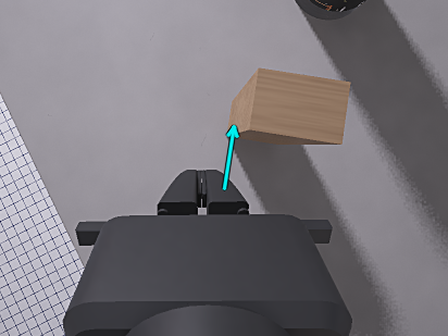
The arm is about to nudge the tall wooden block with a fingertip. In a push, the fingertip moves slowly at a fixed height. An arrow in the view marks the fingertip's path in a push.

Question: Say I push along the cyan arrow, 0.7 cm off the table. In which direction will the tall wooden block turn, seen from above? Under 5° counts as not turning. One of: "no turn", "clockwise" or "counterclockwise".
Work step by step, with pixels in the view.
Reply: The push goes from (224, 188) to (234, 127).
In the view, it goes mostly up.
The center of mass is at (271, 116). Projected to the push's height, it's at (256, 122).
The push's line passes left of the center of mass.
Pushing up, left of the center of mass, turns it clockwise.
Answer: clockwise
